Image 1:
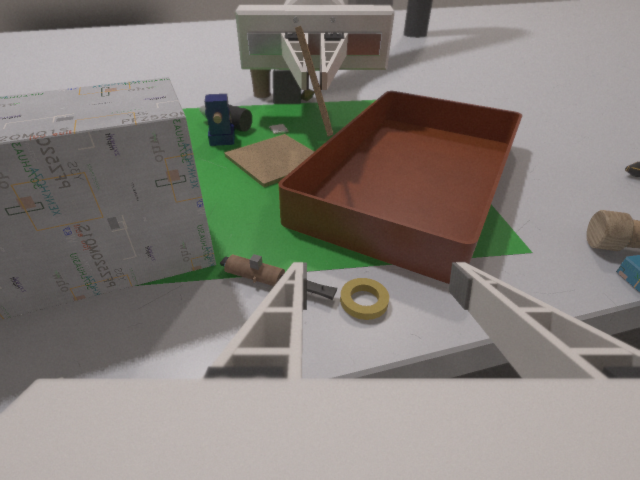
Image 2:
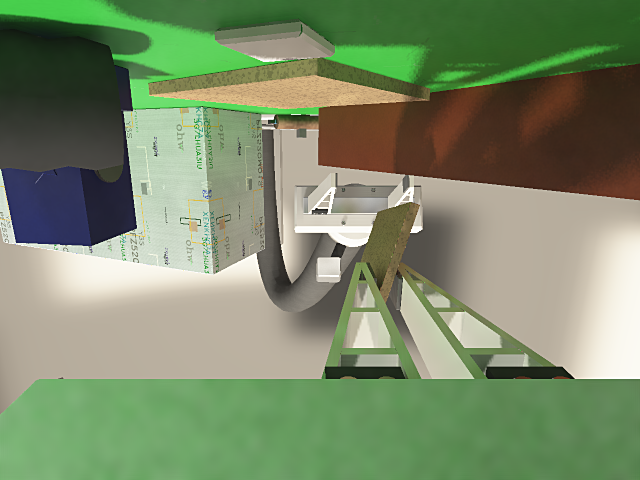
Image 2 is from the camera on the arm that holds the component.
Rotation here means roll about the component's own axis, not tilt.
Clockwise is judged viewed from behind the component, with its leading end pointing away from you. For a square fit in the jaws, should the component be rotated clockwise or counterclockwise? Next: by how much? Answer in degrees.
18.7° counterclockwise

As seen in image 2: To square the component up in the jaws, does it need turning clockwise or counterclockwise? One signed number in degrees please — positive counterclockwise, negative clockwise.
18.7
